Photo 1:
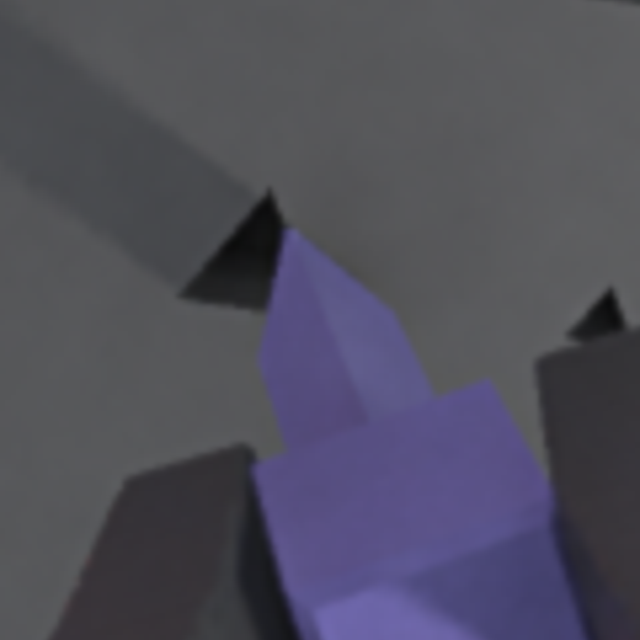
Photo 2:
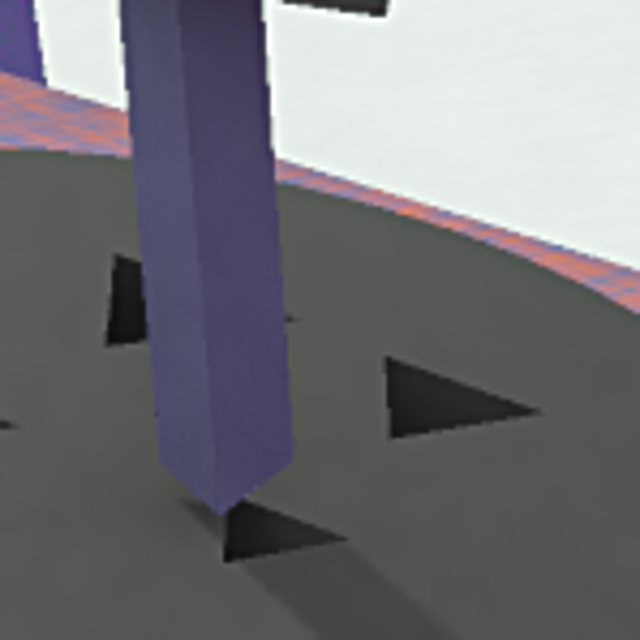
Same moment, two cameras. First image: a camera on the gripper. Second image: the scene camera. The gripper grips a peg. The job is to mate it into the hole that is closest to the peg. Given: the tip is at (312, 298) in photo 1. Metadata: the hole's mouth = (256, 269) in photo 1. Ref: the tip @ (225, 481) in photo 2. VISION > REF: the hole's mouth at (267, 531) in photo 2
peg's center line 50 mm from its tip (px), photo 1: (412, 540)
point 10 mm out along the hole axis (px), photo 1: (249, 312)
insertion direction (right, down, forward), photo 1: [-0.06, -0.26, 0.96]
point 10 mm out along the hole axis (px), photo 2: (278, 430)
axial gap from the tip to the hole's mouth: 3 mm
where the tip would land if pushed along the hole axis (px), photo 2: (222, 510)
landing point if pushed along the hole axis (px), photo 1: (314, 286)

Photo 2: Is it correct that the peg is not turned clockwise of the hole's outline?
Yes

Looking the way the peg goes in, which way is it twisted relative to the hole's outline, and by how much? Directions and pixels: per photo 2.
Counterclockwise, 26.9°

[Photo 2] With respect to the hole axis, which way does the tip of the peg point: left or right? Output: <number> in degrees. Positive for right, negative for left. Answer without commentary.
9.6

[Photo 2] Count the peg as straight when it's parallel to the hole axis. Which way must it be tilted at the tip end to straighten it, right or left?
left

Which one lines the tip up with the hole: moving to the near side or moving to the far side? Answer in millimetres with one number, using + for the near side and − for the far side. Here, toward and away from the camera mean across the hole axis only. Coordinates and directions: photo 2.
3

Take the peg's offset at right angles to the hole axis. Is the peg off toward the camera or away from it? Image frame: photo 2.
away
